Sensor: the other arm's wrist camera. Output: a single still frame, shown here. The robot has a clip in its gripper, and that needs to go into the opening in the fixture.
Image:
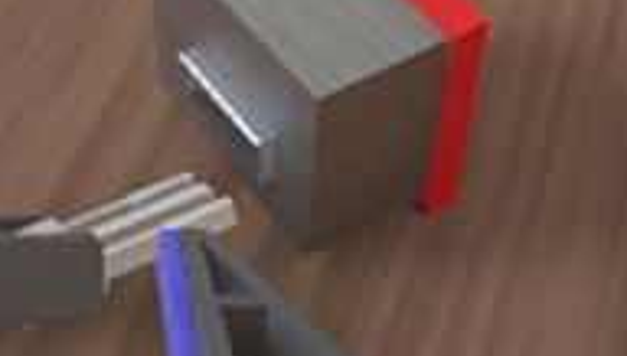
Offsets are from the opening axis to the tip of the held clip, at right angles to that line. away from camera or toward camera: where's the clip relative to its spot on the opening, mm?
toward camera, 11 mm
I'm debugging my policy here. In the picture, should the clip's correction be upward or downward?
Upward
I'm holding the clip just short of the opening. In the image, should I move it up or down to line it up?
up
